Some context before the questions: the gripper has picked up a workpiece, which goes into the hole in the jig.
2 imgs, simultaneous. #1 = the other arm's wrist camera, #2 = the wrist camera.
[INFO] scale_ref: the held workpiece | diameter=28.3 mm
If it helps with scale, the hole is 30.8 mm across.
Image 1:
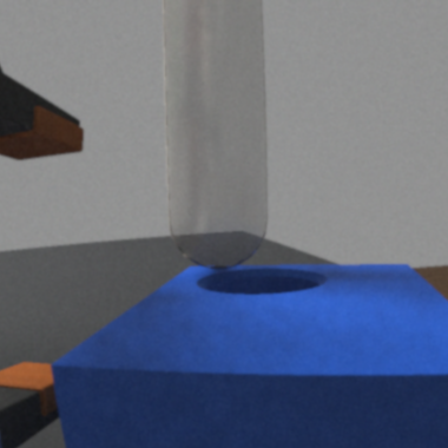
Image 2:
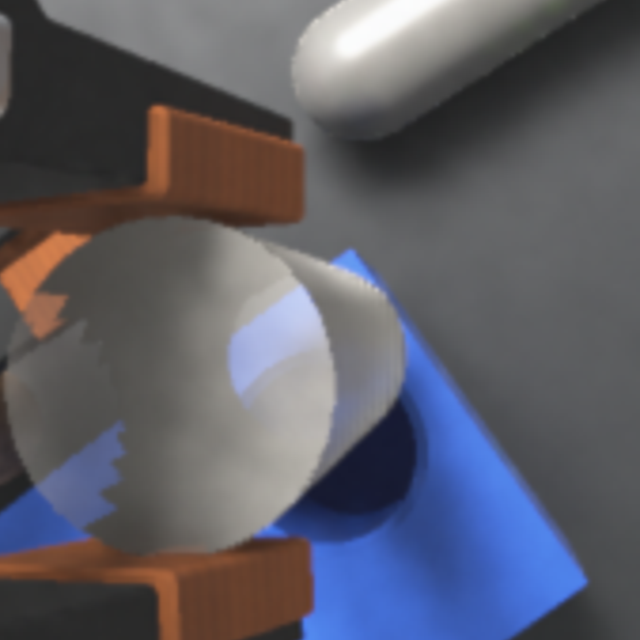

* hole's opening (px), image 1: [261, 279]
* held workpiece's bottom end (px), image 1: [219, 267]
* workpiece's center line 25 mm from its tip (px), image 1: [217, 180]
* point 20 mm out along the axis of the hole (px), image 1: [258, 203]
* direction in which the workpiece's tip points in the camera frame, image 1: [0.03, 0.97, 0.25]
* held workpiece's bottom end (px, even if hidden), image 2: [326, 353]
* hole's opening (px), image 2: [325, 453]
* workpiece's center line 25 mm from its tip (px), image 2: [309, 357]
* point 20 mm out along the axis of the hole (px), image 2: [310, 460]
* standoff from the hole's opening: 2 mm
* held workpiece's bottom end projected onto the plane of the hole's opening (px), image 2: [327, 353]
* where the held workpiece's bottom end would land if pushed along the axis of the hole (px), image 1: [219, 273]

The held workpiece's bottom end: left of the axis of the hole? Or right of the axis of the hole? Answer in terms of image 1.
left

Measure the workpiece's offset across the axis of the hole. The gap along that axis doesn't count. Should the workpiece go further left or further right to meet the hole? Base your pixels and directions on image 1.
right

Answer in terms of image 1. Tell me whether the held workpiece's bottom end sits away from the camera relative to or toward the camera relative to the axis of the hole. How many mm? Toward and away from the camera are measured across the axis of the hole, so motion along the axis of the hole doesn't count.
12 mm away

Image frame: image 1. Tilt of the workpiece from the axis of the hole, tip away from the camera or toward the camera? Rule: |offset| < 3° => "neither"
neither

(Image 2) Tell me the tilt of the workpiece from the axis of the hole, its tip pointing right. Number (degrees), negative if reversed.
-0.2

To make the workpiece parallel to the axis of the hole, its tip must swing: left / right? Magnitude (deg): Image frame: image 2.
0.2° right
